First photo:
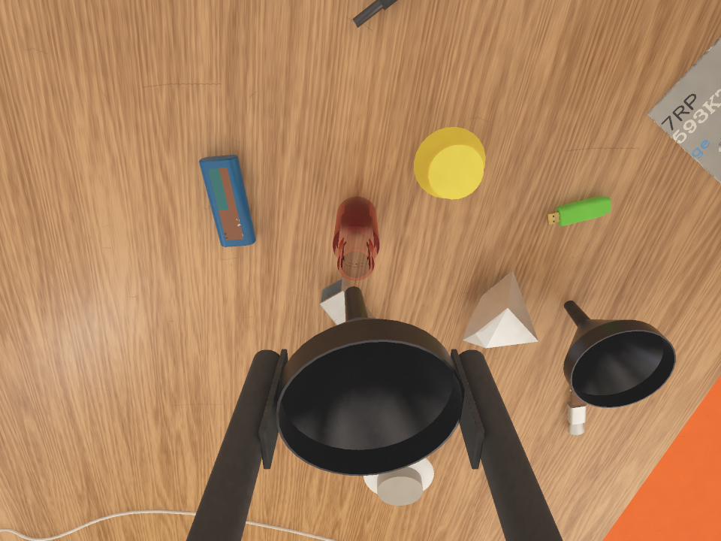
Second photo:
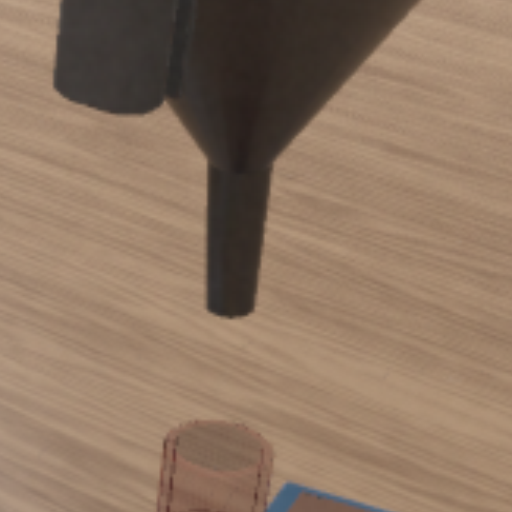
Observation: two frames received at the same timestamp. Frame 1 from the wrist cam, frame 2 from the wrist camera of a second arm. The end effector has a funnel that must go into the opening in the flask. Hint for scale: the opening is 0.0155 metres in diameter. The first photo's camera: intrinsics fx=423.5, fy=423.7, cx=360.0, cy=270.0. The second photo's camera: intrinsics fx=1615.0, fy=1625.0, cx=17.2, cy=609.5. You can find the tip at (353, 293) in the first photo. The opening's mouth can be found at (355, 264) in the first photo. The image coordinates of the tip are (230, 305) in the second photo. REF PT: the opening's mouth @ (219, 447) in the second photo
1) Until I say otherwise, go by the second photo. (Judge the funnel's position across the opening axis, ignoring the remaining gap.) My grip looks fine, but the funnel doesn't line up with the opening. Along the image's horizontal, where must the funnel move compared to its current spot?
To the right of it.
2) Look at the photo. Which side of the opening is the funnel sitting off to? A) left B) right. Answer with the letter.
A
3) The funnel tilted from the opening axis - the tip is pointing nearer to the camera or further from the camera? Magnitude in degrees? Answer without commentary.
5 deg further
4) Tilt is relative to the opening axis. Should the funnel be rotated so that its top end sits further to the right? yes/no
yes
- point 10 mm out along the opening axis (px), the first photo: (355, 274)
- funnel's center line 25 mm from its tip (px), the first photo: (358, 326)
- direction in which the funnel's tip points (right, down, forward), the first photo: [-0.10, -0.48, 0.87]
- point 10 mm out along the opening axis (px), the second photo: (225, 396)
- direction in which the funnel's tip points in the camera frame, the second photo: [0.02, 0.75, 0.66]
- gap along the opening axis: 25.9 mm
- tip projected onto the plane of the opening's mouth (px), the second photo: (212, 441)
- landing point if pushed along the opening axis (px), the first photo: (354, 267)
